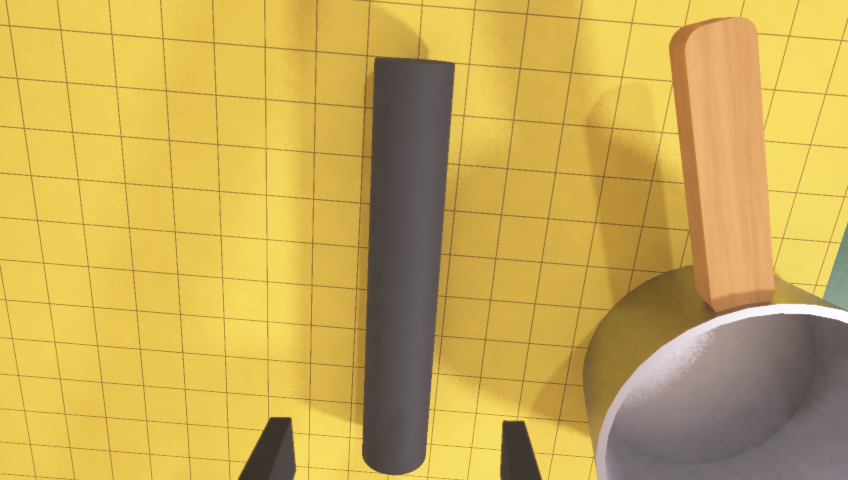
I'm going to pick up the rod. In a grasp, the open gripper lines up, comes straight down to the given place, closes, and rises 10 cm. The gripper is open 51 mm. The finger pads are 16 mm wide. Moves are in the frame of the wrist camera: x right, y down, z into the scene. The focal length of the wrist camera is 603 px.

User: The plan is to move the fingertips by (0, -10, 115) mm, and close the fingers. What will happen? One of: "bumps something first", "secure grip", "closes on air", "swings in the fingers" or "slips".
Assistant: secure grip

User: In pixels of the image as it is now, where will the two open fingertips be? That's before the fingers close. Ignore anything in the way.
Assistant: (351, 332) and (468, 333)

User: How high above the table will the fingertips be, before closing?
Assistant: 18 mm
